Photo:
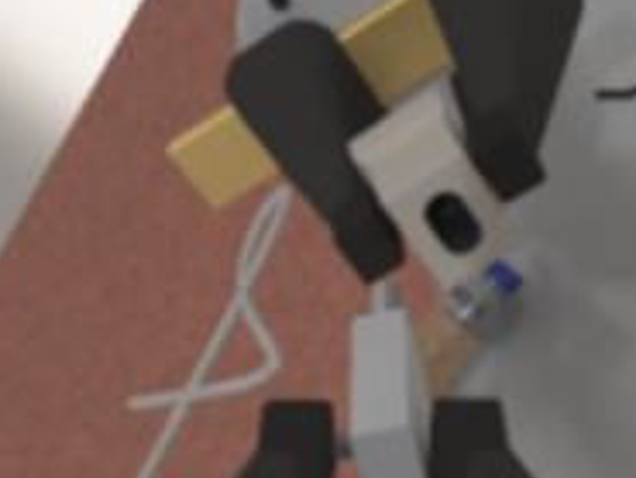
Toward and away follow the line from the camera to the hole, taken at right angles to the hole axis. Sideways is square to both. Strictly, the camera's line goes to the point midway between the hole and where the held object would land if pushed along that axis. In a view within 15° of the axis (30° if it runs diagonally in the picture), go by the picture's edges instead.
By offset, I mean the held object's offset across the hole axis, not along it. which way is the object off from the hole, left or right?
left

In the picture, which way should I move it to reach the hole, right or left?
right

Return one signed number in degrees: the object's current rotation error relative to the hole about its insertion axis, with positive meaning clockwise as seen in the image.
19

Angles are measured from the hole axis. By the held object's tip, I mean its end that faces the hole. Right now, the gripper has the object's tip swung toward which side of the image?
Right

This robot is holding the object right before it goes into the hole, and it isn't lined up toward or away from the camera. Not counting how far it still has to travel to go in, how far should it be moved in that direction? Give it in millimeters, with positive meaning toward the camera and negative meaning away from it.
+2.8 mm

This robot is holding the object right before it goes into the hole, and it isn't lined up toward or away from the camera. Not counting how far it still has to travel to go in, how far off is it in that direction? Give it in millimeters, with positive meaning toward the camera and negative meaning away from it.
-2.8 mm
